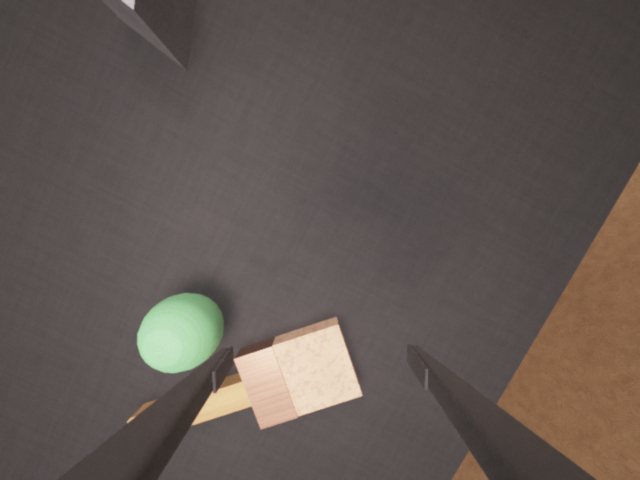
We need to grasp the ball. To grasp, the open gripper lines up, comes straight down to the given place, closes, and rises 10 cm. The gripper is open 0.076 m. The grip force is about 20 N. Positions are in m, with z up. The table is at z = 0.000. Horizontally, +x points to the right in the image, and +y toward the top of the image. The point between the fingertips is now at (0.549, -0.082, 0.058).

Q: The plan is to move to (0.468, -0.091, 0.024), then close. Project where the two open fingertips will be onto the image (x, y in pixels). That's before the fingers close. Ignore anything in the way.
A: (117, 335) and (246, 333)

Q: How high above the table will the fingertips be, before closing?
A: 0.024 m

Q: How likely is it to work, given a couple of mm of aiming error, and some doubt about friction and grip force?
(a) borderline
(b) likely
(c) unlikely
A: b
